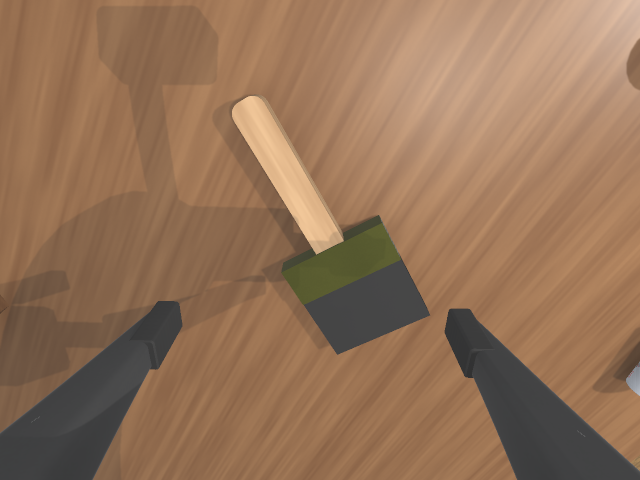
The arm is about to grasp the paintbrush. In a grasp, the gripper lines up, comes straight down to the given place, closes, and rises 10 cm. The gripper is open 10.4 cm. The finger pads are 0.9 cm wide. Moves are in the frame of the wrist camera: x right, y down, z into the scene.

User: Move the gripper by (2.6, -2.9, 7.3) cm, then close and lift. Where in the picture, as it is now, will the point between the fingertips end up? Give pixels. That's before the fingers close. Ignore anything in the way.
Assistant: (360, 242)

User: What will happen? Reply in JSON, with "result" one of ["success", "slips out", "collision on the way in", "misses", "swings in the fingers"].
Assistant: {"result": "success"}
